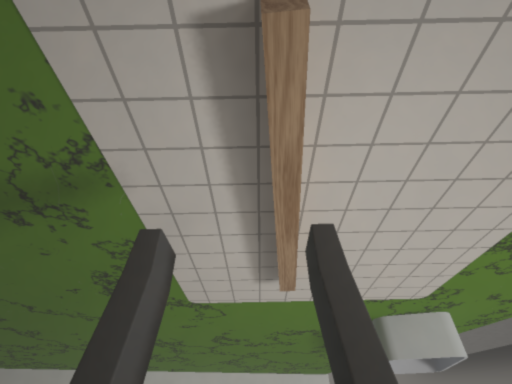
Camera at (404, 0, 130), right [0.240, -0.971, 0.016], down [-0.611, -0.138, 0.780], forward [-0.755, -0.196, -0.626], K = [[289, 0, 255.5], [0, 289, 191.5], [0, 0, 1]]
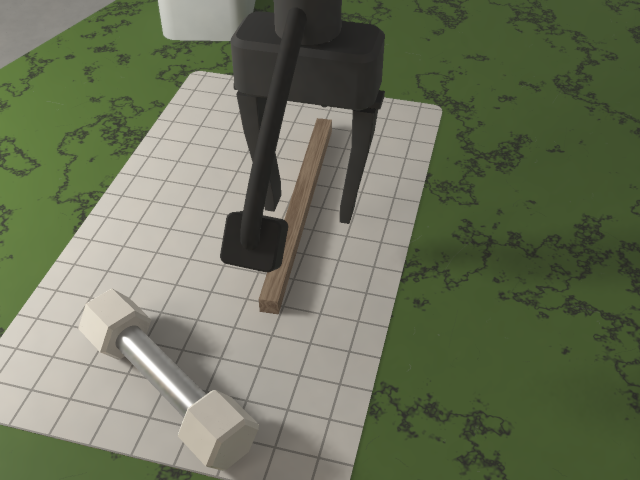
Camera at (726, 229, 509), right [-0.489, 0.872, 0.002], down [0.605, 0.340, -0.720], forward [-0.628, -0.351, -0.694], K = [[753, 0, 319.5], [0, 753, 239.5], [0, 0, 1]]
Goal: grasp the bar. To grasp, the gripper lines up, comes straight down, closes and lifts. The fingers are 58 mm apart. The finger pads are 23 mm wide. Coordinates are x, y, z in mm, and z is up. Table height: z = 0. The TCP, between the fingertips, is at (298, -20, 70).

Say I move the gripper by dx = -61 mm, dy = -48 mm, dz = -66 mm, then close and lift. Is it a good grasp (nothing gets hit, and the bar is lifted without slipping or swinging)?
Yes

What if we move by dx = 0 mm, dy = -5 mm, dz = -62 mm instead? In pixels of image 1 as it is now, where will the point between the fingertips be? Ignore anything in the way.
(249, 143)

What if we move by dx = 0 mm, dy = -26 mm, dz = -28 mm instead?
(290, 197)

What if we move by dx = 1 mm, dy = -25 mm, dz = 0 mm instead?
(295, 245)
